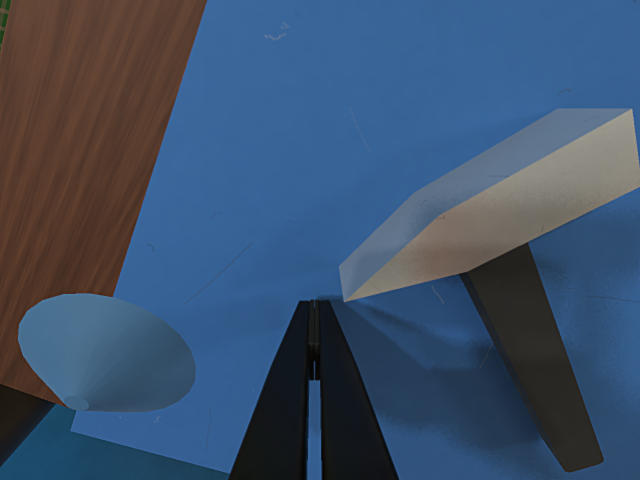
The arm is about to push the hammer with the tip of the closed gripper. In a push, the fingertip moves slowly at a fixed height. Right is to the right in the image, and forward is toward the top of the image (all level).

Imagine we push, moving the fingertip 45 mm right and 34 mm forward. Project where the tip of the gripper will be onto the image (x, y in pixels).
(443, 238)

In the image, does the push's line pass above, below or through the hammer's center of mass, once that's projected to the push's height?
Above it

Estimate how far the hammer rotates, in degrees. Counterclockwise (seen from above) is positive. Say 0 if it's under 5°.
-19

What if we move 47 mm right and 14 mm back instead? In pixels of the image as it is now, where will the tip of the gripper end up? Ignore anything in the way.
(424, 341)

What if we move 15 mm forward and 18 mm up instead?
(314, 318)

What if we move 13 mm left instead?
(283, 316)

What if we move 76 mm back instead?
(315, 429)
